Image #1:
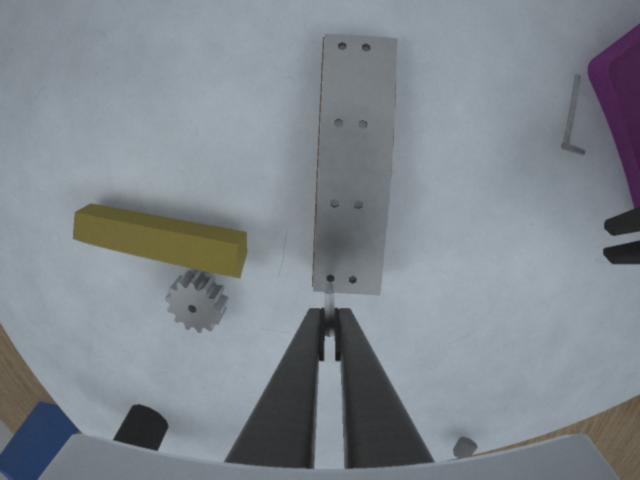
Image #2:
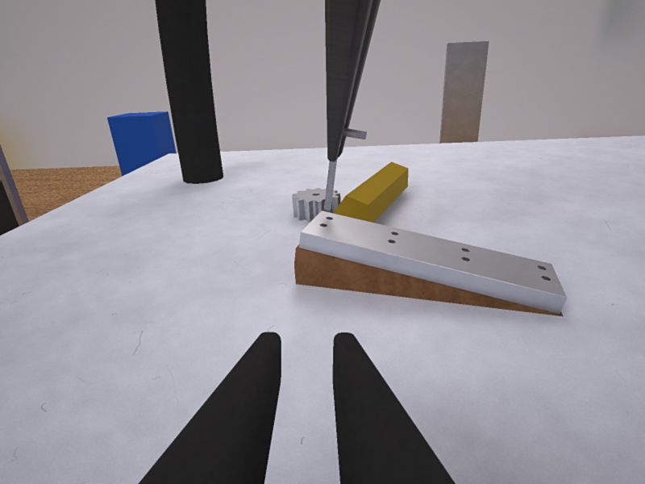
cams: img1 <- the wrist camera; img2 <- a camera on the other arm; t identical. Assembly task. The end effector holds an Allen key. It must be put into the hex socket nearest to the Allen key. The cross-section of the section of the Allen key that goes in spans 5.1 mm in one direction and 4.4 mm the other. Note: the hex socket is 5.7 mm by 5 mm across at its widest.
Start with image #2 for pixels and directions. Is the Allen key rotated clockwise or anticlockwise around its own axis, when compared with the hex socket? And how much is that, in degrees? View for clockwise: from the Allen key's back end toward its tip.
Hard to tell from this view: probably between 14° clockwise and 17° anticlockwise. A closer look or another angle would help.
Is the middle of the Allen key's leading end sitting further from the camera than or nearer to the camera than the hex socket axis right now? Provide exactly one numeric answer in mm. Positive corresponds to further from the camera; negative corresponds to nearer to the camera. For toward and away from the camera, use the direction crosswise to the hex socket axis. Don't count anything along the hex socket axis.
1
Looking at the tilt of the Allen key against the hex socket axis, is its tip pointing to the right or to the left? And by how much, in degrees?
0°
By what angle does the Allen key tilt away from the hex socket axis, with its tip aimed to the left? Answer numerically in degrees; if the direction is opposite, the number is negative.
0
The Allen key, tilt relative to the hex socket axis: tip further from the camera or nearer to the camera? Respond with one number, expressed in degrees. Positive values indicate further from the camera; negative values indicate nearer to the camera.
2
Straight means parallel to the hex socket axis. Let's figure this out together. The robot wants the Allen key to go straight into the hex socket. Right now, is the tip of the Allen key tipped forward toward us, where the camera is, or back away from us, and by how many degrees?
Back away from us, 2 degrees.
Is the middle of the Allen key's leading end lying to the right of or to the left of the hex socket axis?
left
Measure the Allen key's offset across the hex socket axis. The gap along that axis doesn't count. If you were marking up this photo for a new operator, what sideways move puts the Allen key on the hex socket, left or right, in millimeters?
Right, 2 mm
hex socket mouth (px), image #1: (330, 278)
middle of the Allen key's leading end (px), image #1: (329, 285)
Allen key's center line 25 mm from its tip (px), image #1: (329, 303)
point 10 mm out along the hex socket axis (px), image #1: (329, 284)
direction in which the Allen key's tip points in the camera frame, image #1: [0.03, -0.25, 0.97]
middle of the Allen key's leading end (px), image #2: (327, 209)
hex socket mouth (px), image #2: (329, 218)
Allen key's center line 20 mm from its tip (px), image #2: (330, 182)
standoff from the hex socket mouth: 6 mm
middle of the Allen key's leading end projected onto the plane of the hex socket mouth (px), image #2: (326, 217)
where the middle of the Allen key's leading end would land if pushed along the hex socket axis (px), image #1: (330, 282)
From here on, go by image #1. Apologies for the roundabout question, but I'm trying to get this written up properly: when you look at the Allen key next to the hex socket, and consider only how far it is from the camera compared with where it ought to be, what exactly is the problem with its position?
It's too far from the camera
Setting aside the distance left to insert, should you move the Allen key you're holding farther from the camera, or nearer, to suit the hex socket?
Nearer
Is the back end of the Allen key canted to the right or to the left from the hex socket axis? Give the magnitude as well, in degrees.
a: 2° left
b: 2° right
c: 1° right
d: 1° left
b
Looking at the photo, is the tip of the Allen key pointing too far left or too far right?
It's pointing too far left.
